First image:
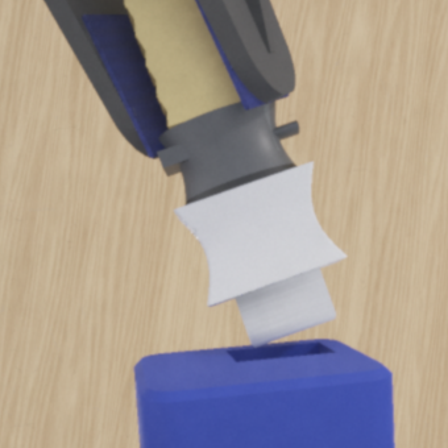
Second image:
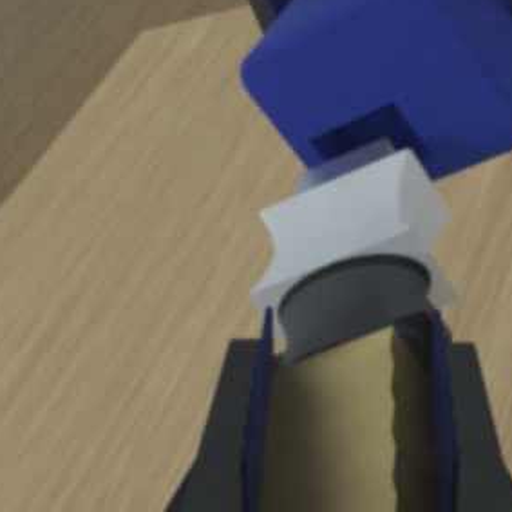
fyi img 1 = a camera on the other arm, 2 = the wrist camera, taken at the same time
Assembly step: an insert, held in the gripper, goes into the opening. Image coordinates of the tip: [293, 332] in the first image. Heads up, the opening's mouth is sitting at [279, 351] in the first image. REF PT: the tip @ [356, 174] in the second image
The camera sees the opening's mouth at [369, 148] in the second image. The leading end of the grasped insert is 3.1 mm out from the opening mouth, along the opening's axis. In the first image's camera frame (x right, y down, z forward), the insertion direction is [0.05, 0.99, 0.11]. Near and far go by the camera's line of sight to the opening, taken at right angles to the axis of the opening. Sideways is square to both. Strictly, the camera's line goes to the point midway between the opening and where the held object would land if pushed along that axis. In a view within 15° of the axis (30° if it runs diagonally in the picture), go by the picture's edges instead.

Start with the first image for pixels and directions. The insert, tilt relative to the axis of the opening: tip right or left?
right
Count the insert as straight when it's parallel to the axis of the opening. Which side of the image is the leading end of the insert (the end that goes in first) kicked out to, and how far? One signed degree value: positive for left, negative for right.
-17°
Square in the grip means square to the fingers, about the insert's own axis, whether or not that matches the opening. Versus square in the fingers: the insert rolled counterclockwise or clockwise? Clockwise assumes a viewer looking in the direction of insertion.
counterclockwise
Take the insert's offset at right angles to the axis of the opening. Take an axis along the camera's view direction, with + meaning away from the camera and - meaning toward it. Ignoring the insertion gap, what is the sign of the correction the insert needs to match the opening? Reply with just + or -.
-
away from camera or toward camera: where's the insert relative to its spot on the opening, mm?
away from camera, 3.0 mm
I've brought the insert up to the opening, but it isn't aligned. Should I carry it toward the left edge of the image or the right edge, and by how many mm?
The left edge, 2.8 mm
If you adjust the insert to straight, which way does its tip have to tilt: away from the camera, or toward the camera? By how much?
Away from the camera, 7 degrees
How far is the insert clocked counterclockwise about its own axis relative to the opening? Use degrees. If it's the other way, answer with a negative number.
-9
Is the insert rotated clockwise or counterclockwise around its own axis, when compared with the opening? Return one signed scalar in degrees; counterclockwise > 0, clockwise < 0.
-9
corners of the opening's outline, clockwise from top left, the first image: [225, 350], [318, 342], [337, 352], [236, 362]
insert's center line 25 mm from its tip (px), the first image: [251, 213]
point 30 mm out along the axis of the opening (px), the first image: [271, 196]
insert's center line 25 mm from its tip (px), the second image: [354, 276]
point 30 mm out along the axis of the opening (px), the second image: [306, 263]
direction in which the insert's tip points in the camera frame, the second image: [0.00, -0.54, 0.84]
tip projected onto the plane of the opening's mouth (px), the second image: [361, 164]
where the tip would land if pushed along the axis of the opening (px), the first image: [294, 347]
